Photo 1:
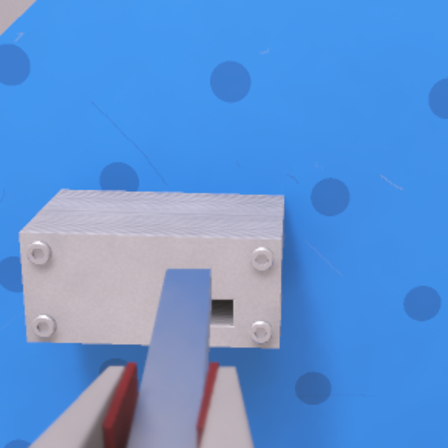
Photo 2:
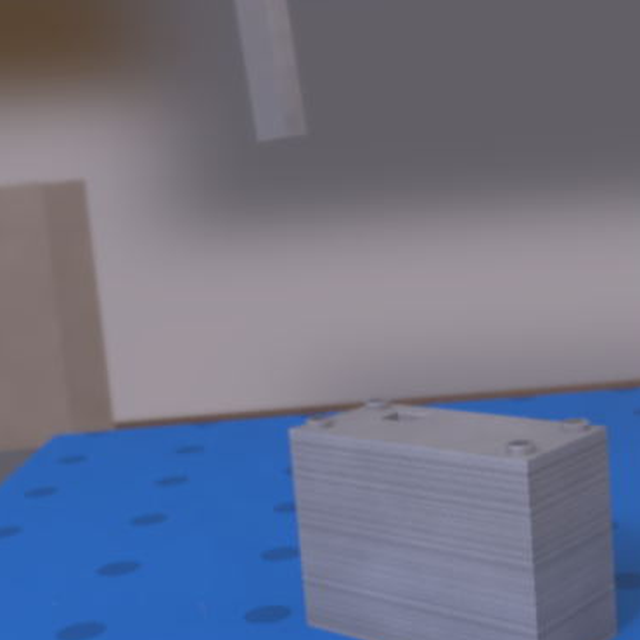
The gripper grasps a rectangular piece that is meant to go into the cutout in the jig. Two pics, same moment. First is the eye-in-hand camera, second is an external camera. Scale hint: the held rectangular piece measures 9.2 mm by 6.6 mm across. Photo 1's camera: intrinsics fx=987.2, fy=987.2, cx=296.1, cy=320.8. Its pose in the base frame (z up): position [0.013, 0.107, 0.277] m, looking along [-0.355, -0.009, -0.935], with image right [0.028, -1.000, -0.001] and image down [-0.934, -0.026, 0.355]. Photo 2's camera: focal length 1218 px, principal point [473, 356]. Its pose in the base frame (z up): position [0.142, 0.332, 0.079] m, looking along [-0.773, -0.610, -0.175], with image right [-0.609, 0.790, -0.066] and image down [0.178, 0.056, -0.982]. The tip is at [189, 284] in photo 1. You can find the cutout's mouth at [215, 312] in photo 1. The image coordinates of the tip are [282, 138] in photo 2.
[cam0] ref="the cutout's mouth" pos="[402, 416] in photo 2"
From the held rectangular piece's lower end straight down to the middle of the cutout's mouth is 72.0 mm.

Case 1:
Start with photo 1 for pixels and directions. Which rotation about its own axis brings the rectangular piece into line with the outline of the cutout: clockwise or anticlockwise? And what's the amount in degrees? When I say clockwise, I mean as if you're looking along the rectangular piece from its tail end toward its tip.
2 degrees clockwise
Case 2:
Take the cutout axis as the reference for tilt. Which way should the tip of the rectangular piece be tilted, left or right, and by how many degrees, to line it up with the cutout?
Right, 3 degrees
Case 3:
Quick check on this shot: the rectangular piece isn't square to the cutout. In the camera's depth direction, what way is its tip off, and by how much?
Away from the camera, 3°
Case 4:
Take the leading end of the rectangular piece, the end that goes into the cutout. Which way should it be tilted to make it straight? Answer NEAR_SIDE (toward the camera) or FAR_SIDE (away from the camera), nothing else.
NEAR_SIDE
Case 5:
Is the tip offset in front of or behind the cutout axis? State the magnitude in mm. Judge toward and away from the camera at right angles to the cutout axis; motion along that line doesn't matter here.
32.1 mm in front
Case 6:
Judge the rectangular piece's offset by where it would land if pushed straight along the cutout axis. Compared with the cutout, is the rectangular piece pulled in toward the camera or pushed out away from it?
Pulled in
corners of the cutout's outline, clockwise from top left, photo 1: [196, 299], [233, 300], [233, 326], [197, 325]
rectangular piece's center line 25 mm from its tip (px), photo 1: [184, 323]
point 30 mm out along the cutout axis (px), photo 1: [206, 352]
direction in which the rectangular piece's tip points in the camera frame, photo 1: [-0.06, -0.33, 0.94]
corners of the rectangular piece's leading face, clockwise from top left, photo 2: [257, 141], [286, 136], [307, 134], [278, 139]
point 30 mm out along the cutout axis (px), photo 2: [393, 301]
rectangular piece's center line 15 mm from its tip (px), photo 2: [271, 71]
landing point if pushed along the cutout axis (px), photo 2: [310, 446]
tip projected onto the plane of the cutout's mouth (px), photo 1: [215, 200]
